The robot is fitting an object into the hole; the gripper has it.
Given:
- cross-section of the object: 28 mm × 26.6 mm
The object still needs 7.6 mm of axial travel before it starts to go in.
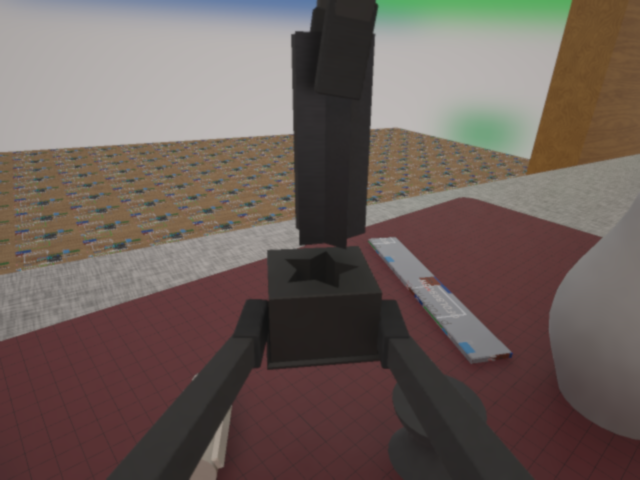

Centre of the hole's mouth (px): (319, 268)
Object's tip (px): (328, 235)
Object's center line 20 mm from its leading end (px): (328, 184)
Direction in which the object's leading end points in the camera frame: [0.00, 0.91, 0.41]
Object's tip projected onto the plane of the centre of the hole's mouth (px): (327, 252)
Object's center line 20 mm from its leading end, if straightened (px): (329, 185)

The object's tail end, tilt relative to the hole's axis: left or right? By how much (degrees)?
1° left

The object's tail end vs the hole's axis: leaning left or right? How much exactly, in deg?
1° left

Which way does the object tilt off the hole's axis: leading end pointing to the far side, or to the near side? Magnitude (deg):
1° to the near side

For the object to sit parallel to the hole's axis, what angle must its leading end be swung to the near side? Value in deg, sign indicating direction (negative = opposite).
-1

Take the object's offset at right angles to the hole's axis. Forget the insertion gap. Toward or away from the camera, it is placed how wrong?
Too far away from the camera

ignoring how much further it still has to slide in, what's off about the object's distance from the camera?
it's too far
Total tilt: 1°
